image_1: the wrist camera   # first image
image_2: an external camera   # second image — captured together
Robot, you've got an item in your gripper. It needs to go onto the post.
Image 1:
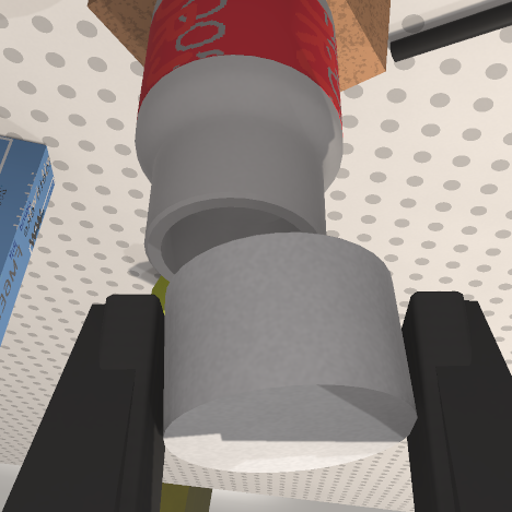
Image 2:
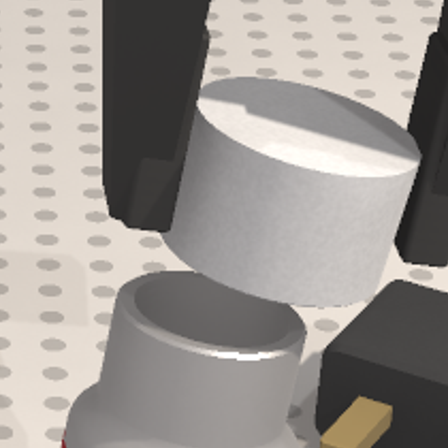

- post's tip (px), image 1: [236, 255]
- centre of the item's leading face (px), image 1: [279, 298]
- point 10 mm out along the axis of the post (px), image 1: [234, 311]
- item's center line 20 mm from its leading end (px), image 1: [291, 432]
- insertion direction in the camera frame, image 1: [-0.01, -0.86, 0.51]
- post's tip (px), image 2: [211, 310]
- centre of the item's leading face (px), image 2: [267, 253]
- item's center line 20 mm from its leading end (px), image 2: [307, 127]
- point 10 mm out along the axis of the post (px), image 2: [225, 248]
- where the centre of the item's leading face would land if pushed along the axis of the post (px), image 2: [255, 310]
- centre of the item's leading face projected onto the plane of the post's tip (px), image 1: [279, 246]

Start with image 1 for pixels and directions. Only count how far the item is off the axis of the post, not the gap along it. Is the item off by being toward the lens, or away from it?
Toward the lens, 2.4 mm.

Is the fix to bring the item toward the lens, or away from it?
Away from the lens, 2.4 mm.

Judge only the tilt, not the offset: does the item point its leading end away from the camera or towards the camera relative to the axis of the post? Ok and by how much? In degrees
towards, 1°

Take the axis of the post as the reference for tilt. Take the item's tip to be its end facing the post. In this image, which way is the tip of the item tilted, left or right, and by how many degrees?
Left, 4 degrees
